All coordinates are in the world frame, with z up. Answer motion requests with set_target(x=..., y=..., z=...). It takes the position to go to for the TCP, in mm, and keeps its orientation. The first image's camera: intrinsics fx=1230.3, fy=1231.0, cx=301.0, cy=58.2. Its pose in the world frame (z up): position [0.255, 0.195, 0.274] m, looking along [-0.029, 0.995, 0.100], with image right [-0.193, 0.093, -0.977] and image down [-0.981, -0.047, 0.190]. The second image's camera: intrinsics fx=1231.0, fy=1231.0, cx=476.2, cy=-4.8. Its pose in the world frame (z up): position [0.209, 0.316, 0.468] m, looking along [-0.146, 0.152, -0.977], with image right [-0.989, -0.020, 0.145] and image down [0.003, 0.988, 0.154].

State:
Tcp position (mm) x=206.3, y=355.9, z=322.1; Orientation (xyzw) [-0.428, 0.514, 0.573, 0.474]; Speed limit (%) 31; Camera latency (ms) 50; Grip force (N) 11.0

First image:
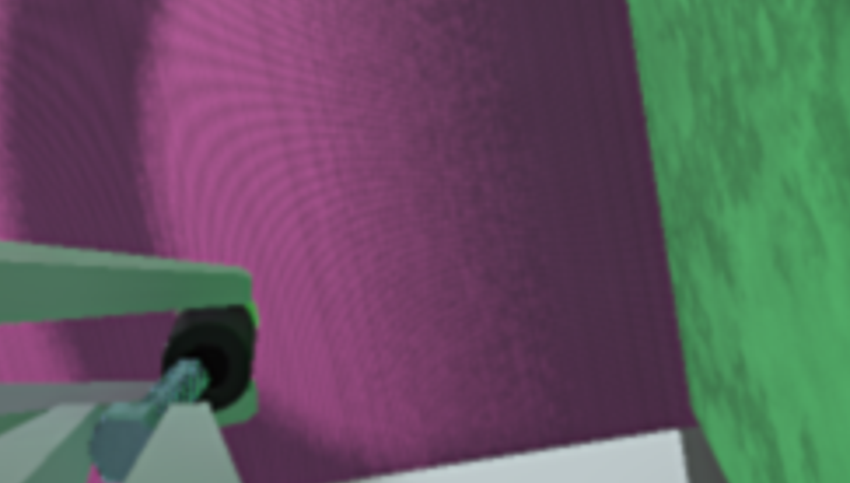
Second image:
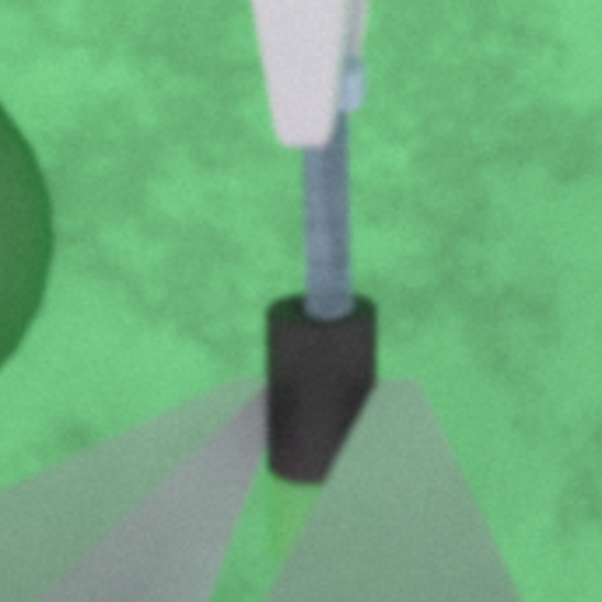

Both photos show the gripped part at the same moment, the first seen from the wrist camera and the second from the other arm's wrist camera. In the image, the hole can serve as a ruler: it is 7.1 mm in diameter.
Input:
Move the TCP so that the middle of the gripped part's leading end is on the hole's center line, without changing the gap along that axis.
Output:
set_target(x=207.1, y=356.2, z=319.3)
